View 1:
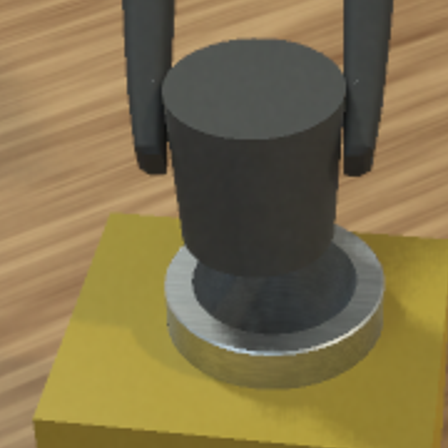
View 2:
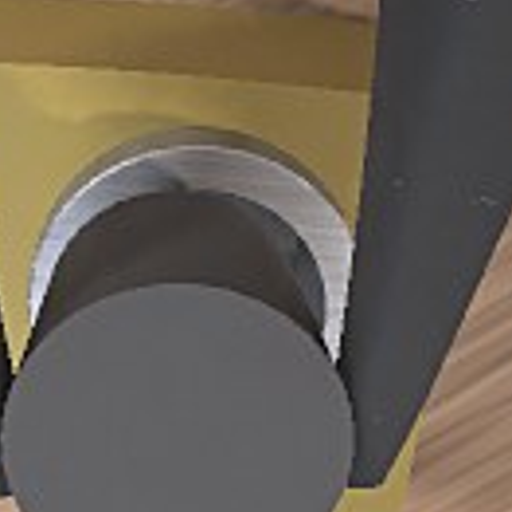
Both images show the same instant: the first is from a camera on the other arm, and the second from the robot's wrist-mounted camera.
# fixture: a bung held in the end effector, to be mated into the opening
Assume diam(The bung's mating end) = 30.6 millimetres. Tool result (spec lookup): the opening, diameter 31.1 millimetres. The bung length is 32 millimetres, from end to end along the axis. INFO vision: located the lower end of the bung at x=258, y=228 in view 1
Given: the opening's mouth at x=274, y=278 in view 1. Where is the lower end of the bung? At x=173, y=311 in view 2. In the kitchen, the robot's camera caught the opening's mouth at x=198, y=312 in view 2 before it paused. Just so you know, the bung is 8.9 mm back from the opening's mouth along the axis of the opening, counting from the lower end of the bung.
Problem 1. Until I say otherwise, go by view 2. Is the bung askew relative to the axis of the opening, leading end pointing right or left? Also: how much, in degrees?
0°
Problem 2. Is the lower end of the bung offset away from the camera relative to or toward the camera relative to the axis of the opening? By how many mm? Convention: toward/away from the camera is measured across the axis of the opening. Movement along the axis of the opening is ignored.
toward, 4 mm
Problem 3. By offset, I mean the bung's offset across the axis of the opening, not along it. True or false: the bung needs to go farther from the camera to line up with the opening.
True
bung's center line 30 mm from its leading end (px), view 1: x=254, y=94
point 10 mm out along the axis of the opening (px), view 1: x=273, y=237
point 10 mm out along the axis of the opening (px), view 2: x=201, y=347
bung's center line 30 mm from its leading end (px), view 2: x=177, y=440
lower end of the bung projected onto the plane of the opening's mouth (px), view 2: x=172, y=281
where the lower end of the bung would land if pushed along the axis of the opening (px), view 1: x=259, y=264
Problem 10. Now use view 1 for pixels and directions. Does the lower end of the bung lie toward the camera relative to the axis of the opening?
no
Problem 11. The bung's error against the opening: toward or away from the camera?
Away
